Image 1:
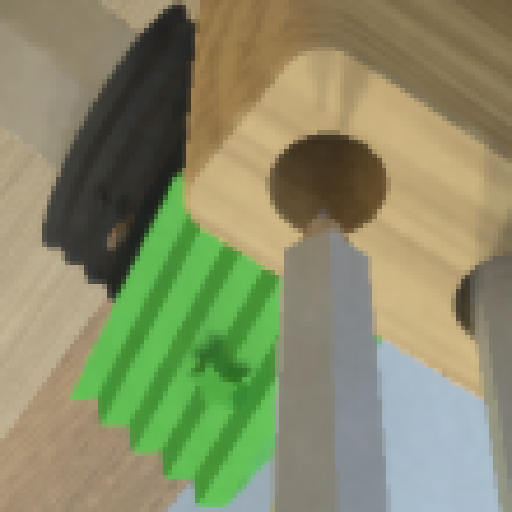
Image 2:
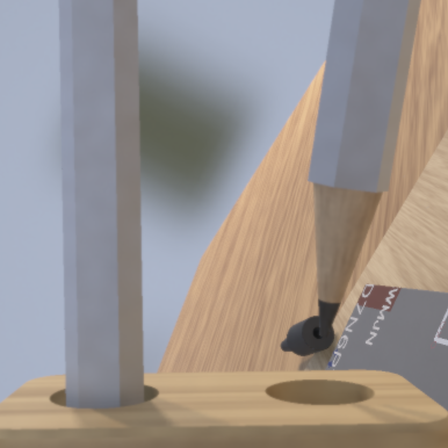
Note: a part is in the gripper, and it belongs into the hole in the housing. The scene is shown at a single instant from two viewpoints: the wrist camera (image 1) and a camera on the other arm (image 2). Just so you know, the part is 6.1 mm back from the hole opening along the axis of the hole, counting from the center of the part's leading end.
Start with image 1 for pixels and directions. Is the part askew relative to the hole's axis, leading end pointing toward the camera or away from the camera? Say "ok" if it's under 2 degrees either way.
Away
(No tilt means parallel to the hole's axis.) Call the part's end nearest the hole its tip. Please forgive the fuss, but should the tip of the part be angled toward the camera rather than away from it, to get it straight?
Yes
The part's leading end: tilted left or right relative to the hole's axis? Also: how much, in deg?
0 degrees
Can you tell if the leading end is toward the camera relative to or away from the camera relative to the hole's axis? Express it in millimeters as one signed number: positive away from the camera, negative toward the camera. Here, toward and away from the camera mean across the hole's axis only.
-0.3
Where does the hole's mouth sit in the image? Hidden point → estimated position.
(328, 185)
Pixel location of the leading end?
(323, 215)
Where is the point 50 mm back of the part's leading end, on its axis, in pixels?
(327, 430)
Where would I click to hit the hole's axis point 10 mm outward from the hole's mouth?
(329, 238)
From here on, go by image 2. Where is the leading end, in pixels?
(323, 335)
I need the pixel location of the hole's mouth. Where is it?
(319, 391)
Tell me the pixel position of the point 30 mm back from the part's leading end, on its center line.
(368, 57)
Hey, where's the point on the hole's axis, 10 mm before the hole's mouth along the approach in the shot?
(318, 300)
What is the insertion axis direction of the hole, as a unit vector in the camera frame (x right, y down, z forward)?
[0.02, 1.00, 0.01]
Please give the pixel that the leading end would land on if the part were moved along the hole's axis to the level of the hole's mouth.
(324, 390)
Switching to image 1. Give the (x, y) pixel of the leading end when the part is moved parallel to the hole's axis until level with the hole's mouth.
(322, 183)
